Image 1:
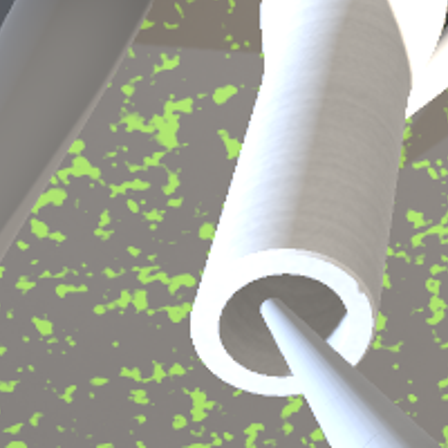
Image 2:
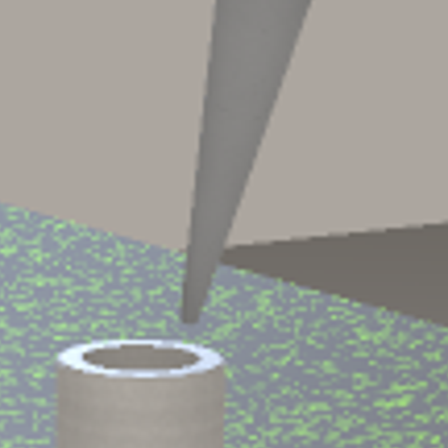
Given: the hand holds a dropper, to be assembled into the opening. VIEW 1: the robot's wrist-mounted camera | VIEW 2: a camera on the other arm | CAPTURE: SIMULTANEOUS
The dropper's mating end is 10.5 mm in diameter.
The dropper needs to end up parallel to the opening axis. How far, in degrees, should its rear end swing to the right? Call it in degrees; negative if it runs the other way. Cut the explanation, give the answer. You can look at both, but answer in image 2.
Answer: -9

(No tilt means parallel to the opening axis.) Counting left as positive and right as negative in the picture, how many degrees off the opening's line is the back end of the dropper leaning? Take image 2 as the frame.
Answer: -9°

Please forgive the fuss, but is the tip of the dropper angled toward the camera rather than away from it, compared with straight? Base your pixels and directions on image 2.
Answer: No

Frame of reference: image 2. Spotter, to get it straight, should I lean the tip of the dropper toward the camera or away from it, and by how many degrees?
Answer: Toward the camera, 26°

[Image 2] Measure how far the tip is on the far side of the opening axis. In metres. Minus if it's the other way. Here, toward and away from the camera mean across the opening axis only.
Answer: +0.002

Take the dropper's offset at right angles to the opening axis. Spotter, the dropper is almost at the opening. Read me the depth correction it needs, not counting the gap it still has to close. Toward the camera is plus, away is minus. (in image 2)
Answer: +2 mm
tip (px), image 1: [270, 307]
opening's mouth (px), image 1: [284, 325]
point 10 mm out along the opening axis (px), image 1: [270, 388]
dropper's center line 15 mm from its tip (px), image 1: [327, 380]
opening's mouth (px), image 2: [140, 357]
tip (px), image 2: [188, 318]
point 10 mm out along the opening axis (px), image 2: [142, 267]
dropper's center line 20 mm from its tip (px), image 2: [222, 171]
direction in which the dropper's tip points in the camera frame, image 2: [-0.16, 0.80, 0.58]
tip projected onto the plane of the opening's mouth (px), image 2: [188, 355]
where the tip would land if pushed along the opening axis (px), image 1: [276, 282]

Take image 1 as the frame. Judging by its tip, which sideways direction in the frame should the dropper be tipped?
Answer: Right

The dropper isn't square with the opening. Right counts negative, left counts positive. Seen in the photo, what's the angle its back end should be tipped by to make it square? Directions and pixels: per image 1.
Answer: 26°

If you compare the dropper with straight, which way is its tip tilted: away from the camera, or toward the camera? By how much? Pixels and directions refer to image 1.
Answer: Away from the camera, 11 degrees
